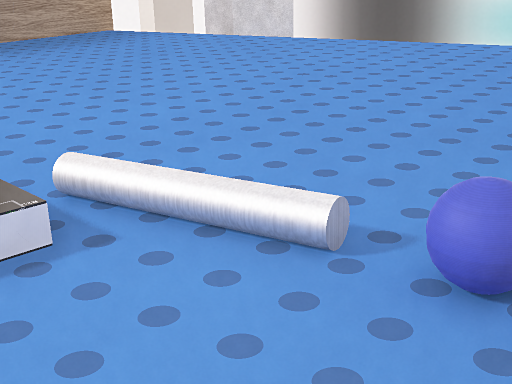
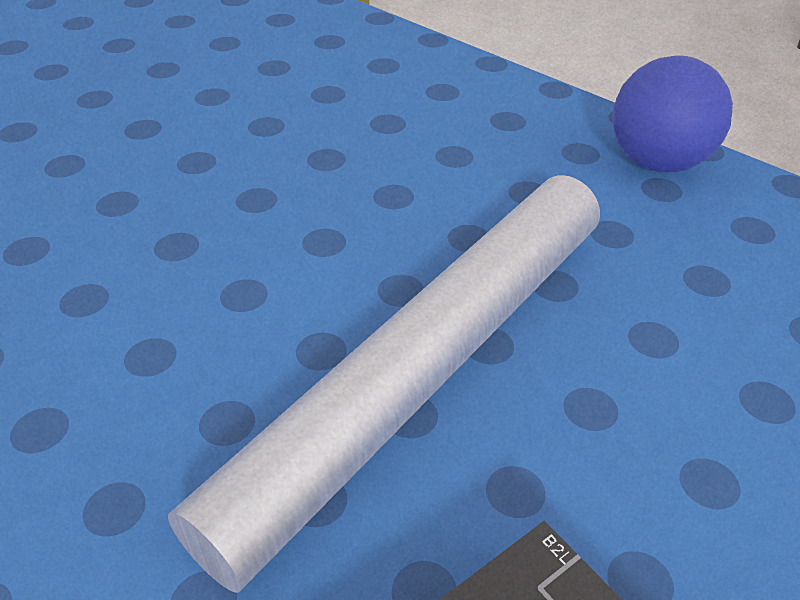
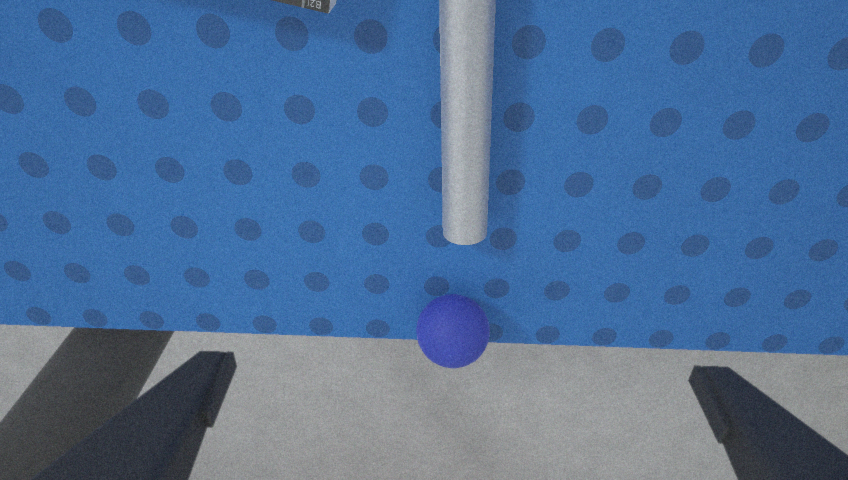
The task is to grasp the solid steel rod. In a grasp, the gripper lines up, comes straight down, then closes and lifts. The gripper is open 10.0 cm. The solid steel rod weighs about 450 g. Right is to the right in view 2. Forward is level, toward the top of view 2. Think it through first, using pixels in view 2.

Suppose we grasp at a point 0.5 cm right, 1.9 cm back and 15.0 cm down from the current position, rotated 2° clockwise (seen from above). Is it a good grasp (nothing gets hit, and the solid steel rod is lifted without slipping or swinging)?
Open fingertips: (362, 293) and (676, 504)
Their height above the table: 0.7 cm
Way in: clear.
The fingers overlap it by 1.4 cm from their tips.
Width at the pads: 2.1 cm
Once gripped, the pads press on it head-on.
Weight: about 450 g
Center of mass: (424, 343), 0.5 cm horizontally from the middle of where it's gripped
The pads can hold that.
Answer: Yes
